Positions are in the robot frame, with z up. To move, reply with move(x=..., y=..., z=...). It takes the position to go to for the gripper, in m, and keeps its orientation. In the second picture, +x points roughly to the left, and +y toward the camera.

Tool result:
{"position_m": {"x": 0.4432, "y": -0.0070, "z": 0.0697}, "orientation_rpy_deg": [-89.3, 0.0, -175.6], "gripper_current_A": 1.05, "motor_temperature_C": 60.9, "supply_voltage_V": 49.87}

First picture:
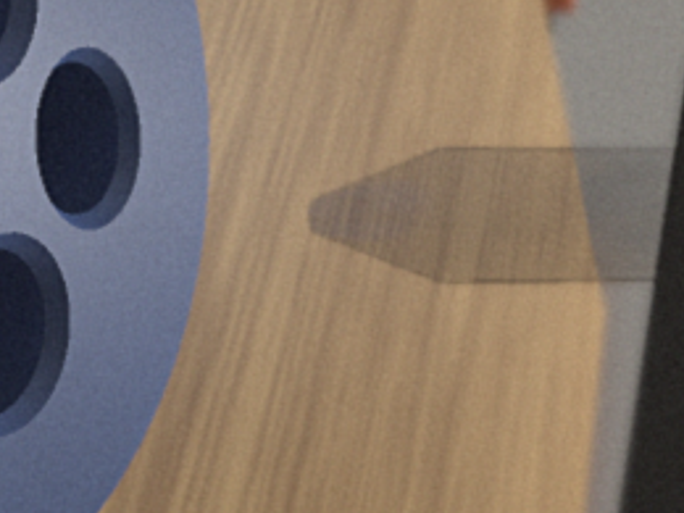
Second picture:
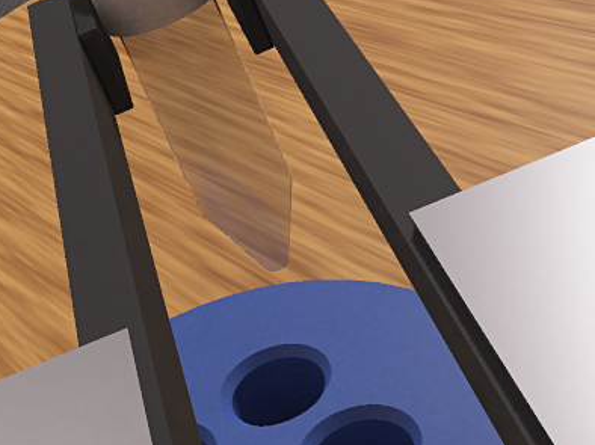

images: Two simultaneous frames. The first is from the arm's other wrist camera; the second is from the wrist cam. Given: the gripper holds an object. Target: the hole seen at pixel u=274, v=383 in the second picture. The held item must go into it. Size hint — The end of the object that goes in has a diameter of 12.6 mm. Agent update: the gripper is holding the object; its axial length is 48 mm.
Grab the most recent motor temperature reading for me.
60.9 C

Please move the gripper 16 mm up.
move(x=0.4432, y=-0.0070, z=0.0857)

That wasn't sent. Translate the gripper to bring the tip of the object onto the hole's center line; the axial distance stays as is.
move(x=0.4502, y=-0.0068, z=0.0697)
